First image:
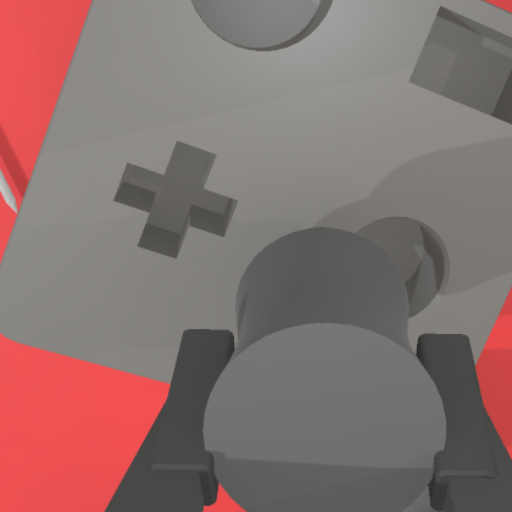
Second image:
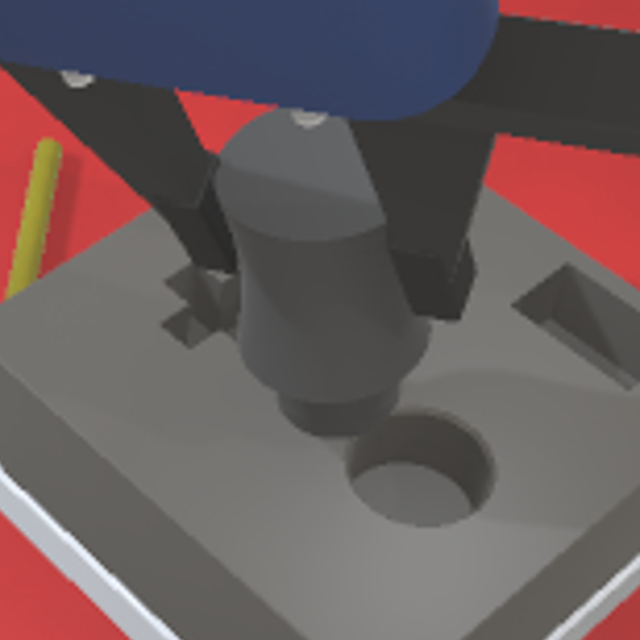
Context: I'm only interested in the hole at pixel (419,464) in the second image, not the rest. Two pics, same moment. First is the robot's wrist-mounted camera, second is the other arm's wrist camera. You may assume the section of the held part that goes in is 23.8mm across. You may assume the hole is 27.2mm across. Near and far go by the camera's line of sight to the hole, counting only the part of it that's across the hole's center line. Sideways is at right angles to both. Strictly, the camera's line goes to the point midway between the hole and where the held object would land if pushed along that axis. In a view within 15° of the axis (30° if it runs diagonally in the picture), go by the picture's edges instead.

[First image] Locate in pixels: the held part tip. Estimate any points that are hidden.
(321, 274)
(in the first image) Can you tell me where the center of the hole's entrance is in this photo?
(393, 273)
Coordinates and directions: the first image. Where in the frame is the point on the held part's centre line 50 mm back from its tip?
(324, 407)
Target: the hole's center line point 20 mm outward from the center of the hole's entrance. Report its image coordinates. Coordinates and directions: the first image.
(418, 308)
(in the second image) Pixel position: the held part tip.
(338, 394)
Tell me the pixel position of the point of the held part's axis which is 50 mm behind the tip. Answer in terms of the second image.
(322, 195)
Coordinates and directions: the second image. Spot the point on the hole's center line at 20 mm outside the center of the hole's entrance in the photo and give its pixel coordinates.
(436, 398)
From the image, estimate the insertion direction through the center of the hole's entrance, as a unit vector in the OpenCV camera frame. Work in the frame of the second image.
[0.00, 0.57, 0.82]
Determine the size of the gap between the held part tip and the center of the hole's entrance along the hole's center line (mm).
6.9 mm
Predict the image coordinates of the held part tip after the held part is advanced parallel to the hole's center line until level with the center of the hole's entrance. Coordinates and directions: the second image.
(334, 416)
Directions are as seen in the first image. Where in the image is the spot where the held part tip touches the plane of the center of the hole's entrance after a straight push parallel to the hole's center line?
(316, 263)
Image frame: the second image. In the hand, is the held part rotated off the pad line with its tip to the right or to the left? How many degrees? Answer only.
Left, 1 deg
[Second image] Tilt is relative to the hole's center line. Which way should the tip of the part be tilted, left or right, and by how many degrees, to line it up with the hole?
Left, 9 degrees
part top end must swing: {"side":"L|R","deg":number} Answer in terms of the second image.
{"side":"R","deg":9}
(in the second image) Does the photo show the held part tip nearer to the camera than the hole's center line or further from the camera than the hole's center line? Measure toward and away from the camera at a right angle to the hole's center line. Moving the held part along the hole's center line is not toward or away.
Further
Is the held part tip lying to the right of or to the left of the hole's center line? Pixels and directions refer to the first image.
Left
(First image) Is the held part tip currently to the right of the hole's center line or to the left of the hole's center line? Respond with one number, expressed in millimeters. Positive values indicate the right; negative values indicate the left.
-14.9
